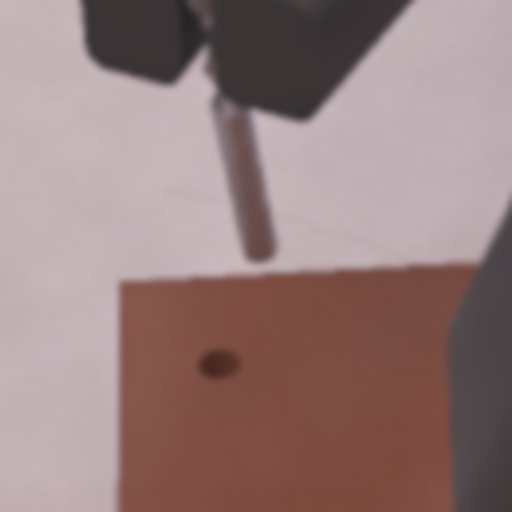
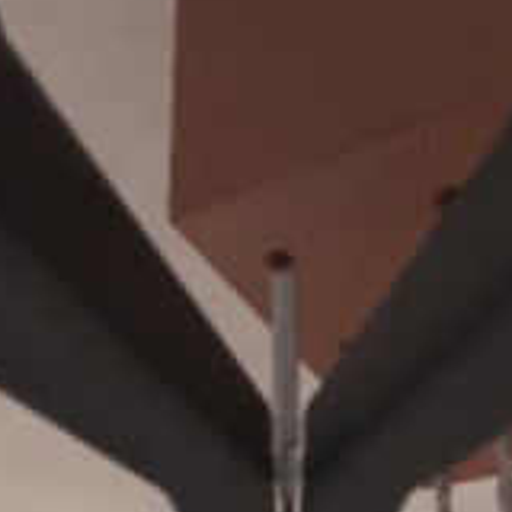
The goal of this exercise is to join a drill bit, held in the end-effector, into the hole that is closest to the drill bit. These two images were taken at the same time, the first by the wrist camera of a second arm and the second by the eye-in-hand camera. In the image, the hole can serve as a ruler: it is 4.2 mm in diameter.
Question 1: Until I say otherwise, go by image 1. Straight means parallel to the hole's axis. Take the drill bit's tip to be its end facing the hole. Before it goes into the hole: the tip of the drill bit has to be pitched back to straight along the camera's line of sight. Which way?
Toward the lens
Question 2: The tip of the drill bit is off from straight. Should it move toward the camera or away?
toward
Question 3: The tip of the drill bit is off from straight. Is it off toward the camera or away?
away
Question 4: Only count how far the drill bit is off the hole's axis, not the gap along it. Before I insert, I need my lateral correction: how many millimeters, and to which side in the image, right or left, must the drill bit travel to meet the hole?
4.4 mm, left
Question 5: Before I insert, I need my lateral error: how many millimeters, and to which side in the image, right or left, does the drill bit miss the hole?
4.4 mm, right
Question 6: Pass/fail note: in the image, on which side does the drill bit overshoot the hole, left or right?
Right
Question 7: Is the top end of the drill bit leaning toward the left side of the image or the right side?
Left side
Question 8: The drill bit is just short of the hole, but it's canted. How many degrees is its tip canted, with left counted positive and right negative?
-6°
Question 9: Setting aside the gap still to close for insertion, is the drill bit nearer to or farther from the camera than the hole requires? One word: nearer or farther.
farther
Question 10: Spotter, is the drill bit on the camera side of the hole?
No
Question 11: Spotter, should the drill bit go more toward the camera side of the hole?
Yes
